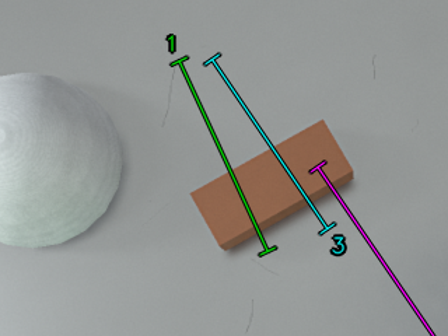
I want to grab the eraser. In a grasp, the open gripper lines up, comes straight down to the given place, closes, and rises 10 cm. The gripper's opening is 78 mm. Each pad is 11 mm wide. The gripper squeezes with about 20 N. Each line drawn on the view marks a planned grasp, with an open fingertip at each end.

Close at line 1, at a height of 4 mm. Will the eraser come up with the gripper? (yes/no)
yes
